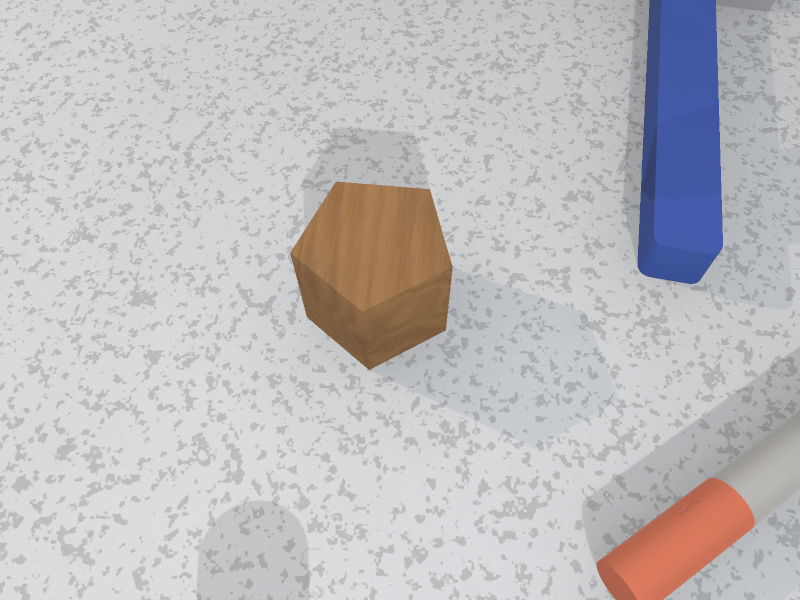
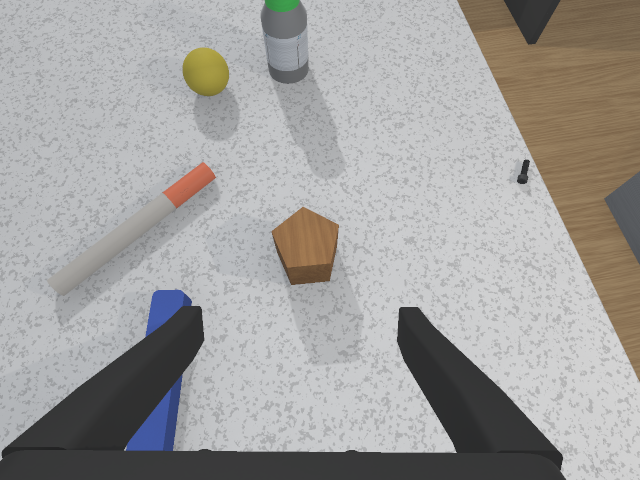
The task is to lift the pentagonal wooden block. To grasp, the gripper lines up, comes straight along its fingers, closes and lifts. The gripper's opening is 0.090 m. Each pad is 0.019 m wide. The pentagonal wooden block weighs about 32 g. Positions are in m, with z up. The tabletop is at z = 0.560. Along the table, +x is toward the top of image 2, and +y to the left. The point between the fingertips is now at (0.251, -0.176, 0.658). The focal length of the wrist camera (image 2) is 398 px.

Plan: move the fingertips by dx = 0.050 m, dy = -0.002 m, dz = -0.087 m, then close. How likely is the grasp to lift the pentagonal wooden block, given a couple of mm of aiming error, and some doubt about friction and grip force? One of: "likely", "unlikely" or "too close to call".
too close to call
